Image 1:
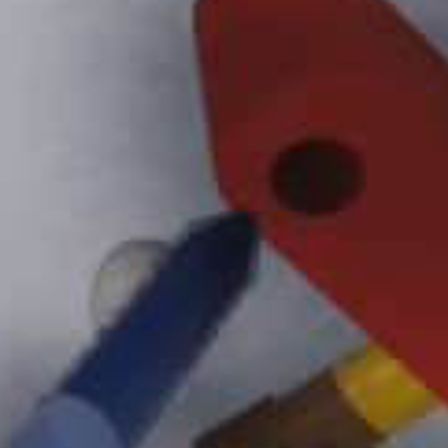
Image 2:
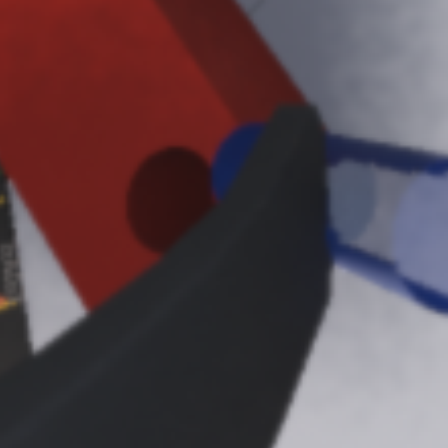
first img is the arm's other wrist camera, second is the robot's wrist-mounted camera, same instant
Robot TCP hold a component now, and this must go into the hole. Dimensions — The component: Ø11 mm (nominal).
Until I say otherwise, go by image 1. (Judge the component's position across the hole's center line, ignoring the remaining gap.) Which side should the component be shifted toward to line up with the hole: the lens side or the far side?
the lens side
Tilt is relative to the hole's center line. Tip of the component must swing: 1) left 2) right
1
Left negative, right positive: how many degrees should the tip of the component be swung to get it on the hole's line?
-29°
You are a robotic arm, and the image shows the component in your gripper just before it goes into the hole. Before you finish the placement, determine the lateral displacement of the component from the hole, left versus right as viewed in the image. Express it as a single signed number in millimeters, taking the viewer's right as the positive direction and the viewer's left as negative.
-9.8 mm
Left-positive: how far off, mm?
9.8 mm
